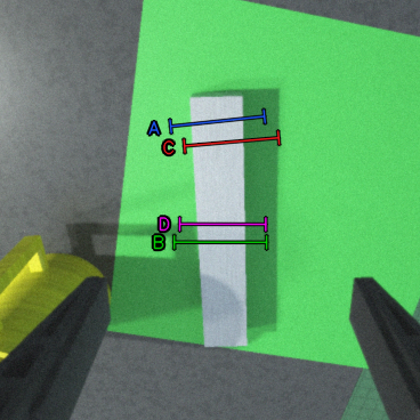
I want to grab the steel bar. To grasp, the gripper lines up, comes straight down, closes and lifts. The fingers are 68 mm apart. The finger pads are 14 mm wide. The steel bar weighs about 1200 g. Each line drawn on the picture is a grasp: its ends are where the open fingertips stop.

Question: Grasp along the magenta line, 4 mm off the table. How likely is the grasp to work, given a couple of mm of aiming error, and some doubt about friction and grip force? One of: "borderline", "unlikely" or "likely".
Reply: likely
